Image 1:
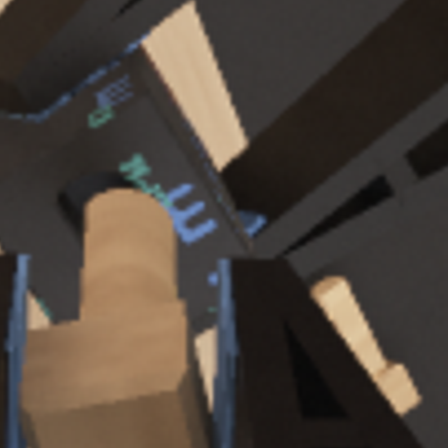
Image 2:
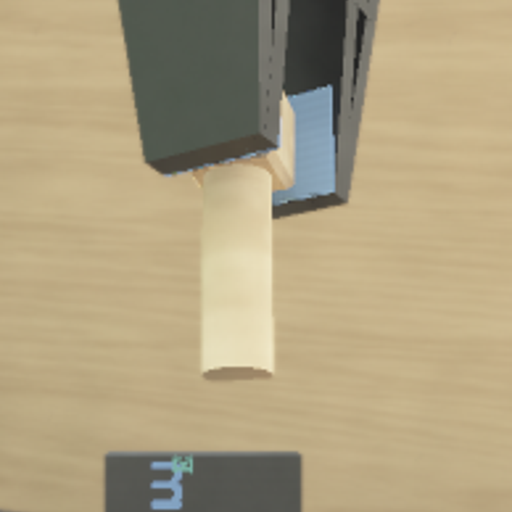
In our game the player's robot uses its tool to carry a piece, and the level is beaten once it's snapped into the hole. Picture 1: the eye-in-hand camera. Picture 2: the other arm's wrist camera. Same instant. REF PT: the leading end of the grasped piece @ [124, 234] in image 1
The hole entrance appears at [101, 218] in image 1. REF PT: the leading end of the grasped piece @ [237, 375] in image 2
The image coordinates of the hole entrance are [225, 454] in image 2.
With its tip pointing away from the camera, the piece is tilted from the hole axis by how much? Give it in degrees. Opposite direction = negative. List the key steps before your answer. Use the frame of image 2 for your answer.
Tip at [237, 375]
20 mm back along its center line: [237, 223]
If it were straight, that would be at [236, 216]
The difference has a component of 5.2 px farther from the camera
At about 1.92 px/mm, that's 5.2 / 1.92 = 2.7 mm
Its back end leans asin(2.7 / 20) = 8° that way, so its tip points closer to the camera
=> -8
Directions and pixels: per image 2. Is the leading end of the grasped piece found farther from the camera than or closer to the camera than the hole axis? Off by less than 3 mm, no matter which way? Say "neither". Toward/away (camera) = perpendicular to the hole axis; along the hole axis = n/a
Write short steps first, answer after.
Image 2: tip at [237, 375], hole at [225, 454]
Image 1: tip at [124, 234], hole at [101, 218]
Let g be the gap along the axis, d the offset away from image 2's camera, and s the offset to the right in image 2
s ≈ 1.4 mm
In image 2 it looks 9.8 mm out along the axis: 1.0 g - 0.04 d = 9.8
In image 1 it looks 1.6 mm across the axis (right is positive): -0.97 d - 0.26 s = 1.6
Solving: g = 9.7 mm, d = -2.0 mm
=> neither
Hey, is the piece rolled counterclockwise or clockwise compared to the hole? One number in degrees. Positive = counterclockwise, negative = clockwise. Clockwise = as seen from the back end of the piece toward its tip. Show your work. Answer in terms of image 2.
Across its tip, its midline runs from [203, 377] to [271, 373]
Matched to the hole, that would run from [201, 375] to [272, 375]
So it's rolled about 18° clockwise
=> -18
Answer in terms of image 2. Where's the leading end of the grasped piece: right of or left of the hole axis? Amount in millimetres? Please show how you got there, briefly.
Tip at [237, 375], hole at [225, 454]
Gap along the axis ≈ 9.7 mm
Pushed straight in, it lands at [237, 453]
Its miss has a component of 11.5 px right
Scale that way ≈ 8.03 px/mm
Offset = 11.5 / 8.03 = 1.4 mm
=> Right, 1.4 mm
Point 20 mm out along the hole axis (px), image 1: [125, 303]
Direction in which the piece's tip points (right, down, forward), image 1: [0.04, -0.38, 0.93]
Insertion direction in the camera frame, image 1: [-0.08, -0.32, 0.95]
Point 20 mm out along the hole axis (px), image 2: [225, 296]
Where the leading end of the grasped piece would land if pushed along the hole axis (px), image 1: [112, 196]
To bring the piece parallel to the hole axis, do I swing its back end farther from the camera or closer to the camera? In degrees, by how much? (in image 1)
Closer, 2°
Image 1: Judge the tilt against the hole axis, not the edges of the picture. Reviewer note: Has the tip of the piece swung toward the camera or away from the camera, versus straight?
The tip has swung 2° toward the camera.
